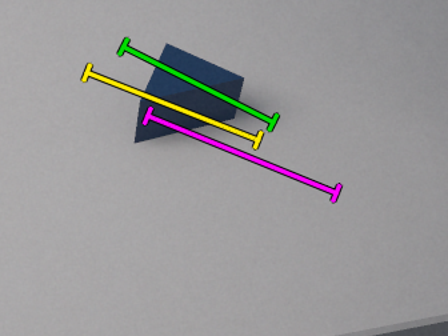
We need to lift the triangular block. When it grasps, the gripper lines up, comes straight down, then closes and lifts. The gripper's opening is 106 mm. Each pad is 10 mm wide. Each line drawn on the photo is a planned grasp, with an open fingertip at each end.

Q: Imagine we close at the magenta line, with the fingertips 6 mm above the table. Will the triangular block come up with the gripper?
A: No.
